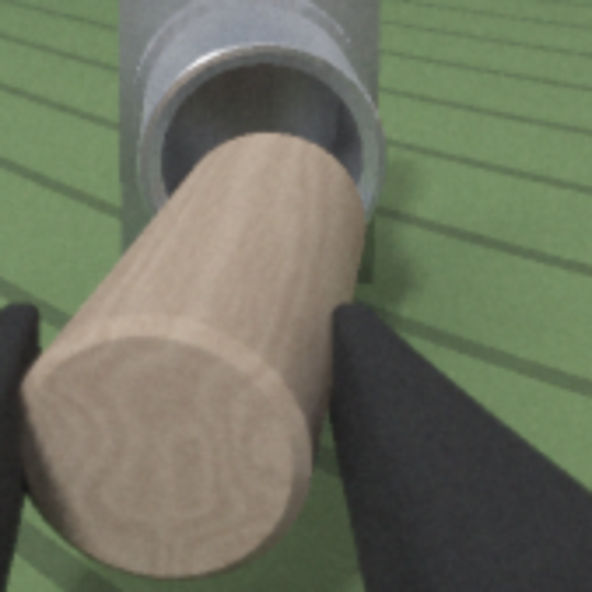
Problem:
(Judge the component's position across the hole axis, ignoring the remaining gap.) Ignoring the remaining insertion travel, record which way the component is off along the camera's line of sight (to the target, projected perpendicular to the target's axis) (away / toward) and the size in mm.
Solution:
Away, 4.8 mm
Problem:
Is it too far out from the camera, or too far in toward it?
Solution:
Too far out from the camera, 4.8 mm.
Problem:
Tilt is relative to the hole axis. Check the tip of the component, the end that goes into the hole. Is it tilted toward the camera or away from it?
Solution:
Away from it
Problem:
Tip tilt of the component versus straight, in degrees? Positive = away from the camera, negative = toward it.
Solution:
+5°
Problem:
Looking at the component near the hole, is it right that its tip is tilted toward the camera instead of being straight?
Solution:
No
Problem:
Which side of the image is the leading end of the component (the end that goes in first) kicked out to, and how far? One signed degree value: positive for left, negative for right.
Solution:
-10°
